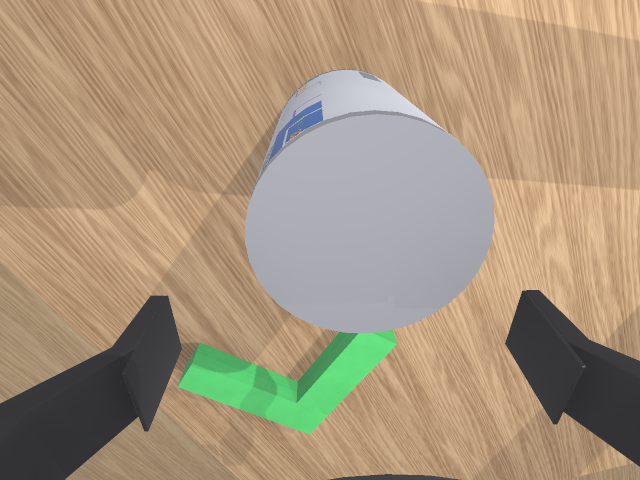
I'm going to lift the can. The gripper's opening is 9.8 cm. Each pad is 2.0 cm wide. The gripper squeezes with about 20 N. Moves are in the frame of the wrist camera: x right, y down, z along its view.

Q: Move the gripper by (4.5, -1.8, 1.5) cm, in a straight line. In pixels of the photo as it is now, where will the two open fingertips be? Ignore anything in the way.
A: (330, 259) and (627, 255)

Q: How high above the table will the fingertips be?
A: 10.4 cm

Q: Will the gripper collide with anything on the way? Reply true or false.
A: true
